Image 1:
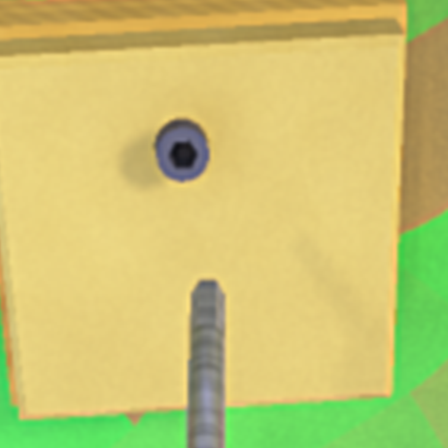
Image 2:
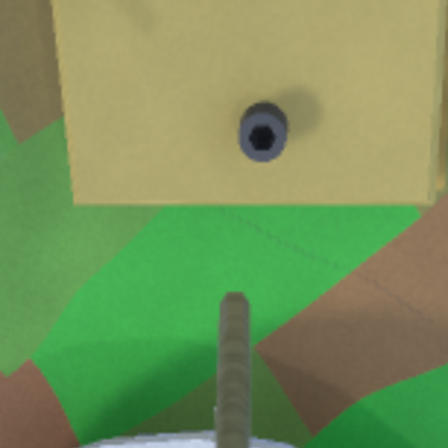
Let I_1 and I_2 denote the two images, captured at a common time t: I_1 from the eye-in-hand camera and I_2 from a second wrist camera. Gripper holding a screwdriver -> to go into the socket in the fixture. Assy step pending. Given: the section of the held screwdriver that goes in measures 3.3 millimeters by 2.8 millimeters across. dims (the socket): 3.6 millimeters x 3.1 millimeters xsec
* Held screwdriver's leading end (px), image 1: [207, 293]
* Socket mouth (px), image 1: [182, 155]
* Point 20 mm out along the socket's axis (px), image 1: [193, 215]
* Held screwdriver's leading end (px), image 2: [234, 303]
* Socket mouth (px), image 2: [262, 138]
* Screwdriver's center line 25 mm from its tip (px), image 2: [232, 420]
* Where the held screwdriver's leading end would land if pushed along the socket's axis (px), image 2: [262, 141]
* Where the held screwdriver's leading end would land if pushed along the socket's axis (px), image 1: [182, 151]
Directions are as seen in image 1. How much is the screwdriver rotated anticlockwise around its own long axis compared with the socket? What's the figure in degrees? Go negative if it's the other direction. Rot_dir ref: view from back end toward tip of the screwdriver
-2
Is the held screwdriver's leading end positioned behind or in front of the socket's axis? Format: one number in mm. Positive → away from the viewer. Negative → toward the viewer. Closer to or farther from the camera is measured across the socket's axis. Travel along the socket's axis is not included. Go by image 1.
-0.4
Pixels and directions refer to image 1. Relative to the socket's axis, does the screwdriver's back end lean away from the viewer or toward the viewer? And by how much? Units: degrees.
Away, 2°
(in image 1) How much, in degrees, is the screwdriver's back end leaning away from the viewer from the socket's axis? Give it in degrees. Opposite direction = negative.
2
